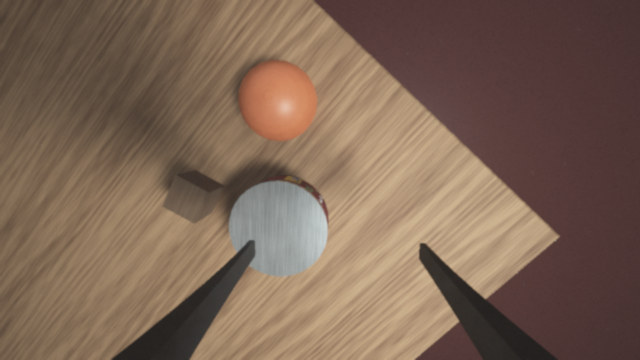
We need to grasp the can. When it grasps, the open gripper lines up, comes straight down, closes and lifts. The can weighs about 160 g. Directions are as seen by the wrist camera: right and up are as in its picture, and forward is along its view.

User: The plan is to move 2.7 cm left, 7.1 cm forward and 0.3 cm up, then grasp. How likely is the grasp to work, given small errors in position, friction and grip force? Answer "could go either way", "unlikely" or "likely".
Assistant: unlikely

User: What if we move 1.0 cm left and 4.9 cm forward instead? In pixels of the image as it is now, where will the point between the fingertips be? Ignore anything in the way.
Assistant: (320, 233)

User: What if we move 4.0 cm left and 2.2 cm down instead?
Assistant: (275, 282)
